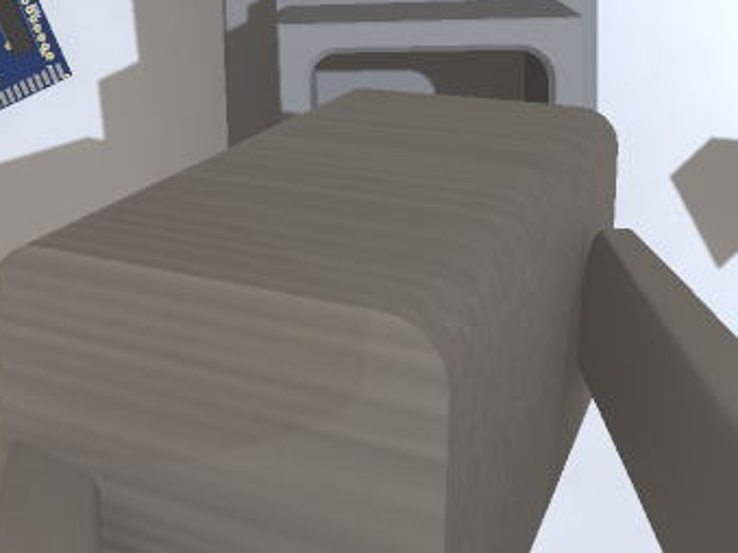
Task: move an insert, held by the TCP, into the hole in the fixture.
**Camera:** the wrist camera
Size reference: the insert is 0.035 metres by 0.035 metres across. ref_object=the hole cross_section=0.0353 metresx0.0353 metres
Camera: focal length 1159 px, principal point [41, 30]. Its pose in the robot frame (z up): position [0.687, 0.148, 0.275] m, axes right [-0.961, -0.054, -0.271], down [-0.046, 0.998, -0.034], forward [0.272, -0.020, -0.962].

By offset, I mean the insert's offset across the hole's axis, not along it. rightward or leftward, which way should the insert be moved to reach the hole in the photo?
leftward

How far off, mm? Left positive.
-2.7 mm
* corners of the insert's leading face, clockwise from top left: [333, 85], [620, 109], [605, 390], [328, 333]
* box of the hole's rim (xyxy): [308, 50, 550, 276]
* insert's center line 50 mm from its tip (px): [332, 365]

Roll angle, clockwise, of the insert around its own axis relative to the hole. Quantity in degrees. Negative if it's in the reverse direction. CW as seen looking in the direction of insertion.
3

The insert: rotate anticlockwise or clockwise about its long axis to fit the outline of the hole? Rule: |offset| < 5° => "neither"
neither
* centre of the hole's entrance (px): [427, 163]

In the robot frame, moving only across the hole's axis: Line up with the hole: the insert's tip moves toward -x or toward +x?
+x

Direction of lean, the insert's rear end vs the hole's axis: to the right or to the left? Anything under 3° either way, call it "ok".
left

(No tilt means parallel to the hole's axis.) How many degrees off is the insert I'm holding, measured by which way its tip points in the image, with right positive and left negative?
18°

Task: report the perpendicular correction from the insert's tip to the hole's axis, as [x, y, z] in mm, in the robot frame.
[2.7, -0.7, 0.1]
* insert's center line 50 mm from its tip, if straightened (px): [510, 395]
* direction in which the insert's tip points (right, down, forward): [0.55, -0.11, 0.83]

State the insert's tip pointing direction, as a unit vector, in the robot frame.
[-0.29, -0.16, -0.94]

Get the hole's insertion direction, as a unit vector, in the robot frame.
[0.01, -0.16, -0.99]
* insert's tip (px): [463, 230]
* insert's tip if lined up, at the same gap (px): [441, 222]
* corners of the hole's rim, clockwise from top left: [308, 54], [548, 50], [550, 276], [315, 269]
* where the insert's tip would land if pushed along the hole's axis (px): [445, 170]
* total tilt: 18°
